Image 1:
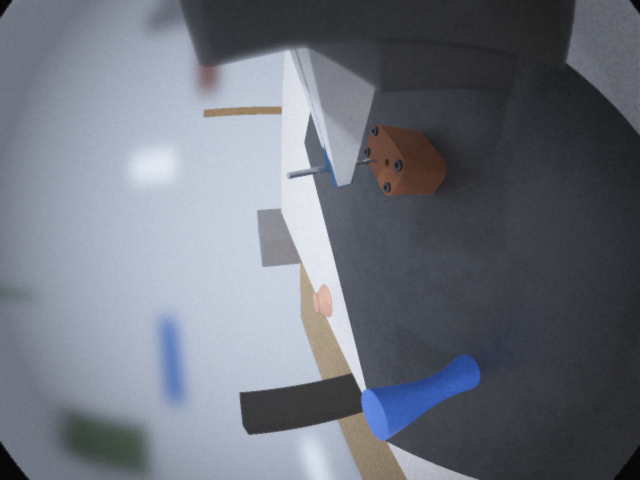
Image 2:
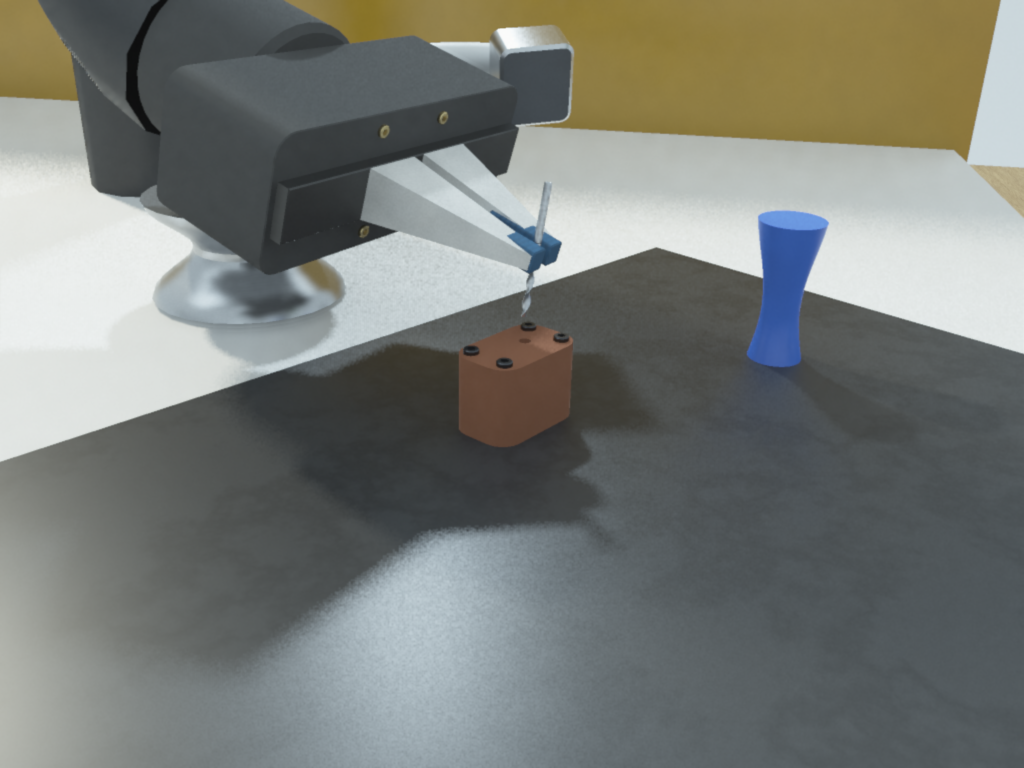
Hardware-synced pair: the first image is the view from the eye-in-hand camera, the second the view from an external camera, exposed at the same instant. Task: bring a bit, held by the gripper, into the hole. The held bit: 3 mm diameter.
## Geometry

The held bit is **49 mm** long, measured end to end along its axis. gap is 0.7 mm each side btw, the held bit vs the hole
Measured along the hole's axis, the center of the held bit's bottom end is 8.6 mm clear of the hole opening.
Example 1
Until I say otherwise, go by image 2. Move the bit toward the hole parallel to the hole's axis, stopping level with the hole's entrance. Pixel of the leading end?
[522, 338]
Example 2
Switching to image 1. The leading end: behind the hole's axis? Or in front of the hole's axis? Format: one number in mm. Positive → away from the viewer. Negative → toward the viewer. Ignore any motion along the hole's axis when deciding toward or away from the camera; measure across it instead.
-2.3
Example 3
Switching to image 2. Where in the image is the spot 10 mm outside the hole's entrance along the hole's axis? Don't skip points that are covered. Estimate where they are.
[525, 315]
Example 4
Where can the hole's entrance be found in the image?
[524, 340]
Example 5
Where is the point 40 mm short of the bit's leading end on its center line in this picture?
[543, 207]
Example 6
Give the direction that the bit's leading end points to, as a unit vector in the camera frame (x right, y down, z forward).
[-0.18, 0.96, 0.21]
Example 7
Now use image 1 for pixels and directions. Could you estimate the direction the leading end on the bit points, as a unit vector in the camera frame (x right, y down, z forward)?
[0.86, -0.27, 0.43]
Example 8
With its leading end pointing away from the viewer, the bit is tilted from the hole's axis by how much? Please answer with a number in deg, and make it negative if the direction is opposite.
13
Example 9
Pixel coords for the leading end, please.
[375, 160]
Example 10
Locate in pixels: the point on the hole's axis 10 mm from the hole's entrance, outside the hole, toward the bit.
[371, 162]
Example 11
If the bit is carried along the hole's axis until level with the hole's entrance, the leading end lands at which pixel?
[389, 161]
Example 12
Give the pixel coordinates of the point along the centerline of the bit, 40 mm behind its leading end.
[306, 172]
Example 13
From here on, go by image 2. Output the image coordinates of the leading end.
[523, 316]
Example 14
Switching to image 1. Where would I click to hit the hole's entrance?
[387, 162]
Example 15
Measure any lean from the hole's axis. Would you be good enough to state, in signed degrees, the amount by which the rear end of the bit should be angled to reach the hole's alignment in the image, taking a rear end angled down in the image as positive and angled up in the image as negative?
-8°
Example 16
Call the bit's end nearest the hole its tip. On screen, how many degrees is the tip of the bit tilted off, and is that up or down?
8°, up
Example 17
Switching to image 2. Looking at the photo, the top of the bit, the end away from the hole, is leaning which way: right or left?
right
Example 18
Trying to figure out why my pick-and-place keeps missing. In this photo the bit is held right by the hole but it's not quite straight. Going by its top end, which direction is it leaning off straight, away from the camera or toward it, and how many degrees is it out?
Away from the camera, 13°
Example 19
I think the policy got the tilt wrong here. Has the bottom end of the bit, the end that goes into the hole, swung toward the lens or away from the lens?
toward
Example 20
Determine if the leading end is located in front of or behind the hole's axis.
behind
